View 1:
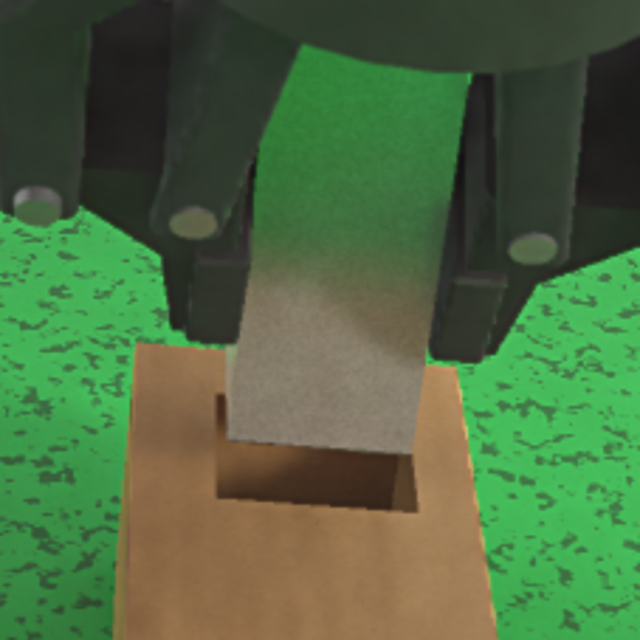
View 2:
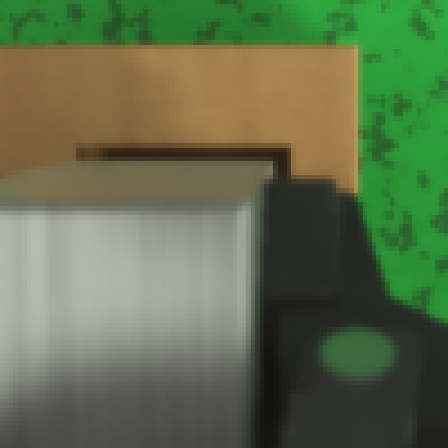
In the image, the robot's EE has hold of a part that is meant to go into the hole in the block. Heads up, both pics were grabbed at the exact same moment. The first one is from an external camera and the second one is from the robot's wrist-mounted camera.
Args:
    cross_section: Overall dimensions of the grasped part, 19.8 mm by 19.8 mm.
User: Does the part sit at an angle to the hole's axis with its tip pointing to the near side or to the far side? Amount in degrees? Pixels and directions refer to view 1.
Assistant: 0 deg
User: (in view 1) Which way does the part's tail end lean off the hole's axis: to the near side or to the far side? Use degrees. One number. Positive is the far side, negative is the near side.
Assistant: 0
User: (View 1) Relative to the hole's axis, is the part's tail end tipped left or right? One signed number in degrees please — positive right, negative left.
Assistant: 0
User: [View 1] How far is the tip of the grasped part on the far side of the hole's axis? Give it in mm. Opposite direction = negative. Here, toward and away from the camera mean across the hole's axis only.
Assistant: -0.1
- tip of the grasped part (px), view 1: (315,403)
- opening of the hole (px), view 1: (314,451)
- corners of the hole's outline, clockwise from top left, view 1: (215,392), (406,407), (419,513), (215,498)
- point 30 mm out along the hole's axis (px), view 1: (345,211)
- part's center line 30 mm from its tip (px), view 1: (347,158)
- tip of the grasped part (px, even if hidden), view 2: (171,263)
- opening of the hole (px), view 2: (183,254)
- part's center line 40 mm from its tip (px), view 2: (106,339)
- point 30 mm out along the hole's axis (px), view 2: (145,300)
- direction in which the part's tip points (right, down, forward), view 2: [0.00, -0.03, 1.00]
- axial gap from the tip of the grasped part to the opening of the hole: 6.2 mm
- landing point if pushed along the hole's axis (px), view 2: (178,255)
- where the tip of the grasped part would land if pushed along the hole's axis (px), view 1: (309,451)
